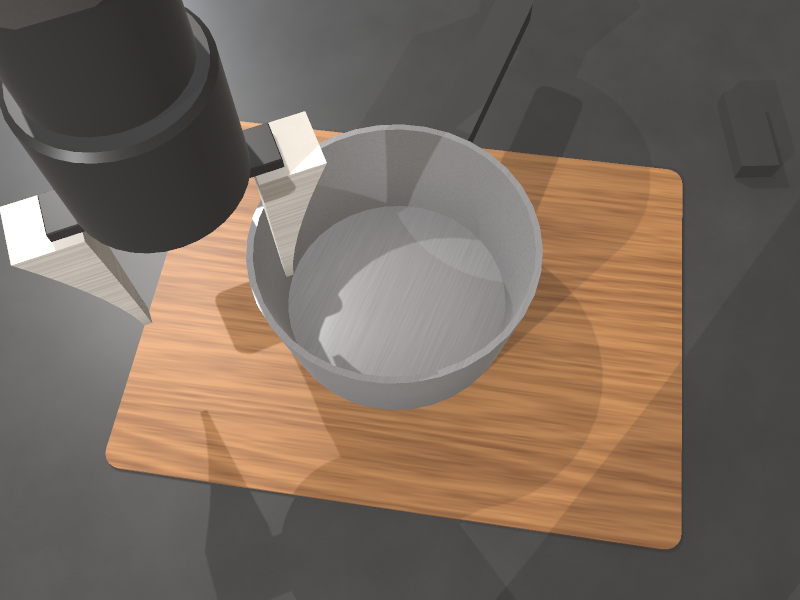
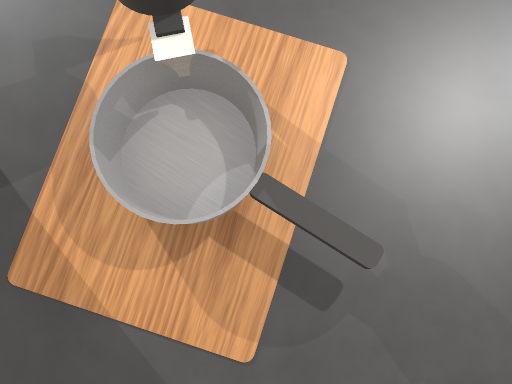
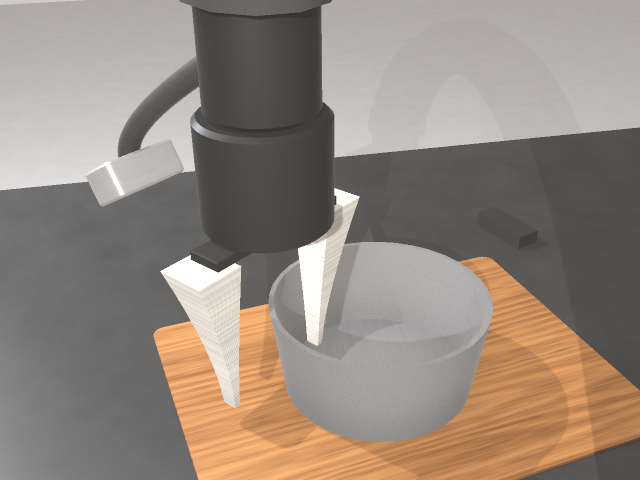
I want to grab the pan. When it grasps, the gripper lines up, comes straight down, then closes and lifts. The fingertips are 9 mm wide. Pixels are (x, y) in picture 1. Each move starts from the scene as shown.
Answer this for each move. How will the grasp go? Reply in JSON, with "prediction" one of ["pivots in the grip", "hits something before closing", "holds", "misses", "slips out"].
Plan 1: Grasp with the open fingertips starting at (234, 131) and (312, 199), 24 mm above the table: {"prediction": "hits something before closing"}
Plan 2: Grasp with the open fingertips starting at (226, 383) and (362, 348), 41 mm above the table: {"prediction": "pivots in the grip"}
